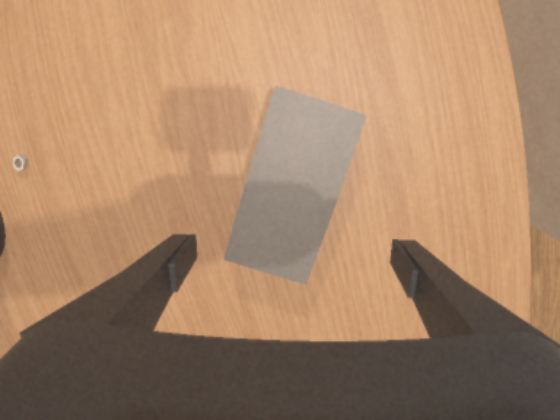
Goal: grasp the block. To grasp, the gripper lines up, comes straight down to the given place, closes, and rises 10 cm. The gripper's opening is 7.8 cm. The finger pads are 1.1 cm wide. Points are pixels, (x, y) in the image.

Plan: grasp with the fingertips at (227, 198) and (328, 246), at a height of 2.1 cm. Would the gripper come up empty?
No
